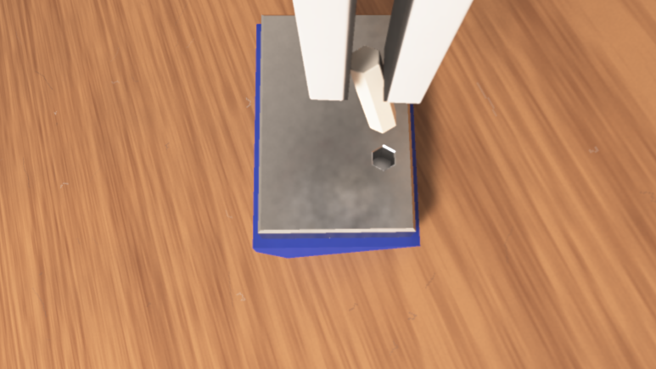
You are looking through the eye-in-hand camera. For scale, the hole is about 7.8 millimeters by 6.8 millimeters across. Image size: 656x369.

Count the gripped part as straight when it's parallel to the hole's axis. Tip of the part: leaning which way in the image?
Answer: Right
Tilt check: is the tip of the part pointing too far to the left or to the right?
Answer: right
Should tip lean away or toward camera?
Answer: away
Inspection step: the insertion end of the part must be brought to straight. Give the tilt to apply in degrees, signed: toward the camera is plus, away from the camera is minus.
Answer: -4°
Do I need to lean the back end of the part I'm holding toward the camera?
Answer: Yes.
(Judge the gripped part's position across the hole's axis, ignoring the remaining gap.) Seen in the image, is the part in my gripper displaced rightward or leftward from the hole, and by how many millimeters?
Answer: Leftward, 3.1 mm
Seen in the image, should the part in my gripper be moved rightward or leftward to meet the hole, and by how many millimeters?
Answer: Rightward, 3.1 mm
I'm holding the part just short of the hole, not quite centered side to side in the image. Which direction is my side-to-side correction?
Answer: Rightward.
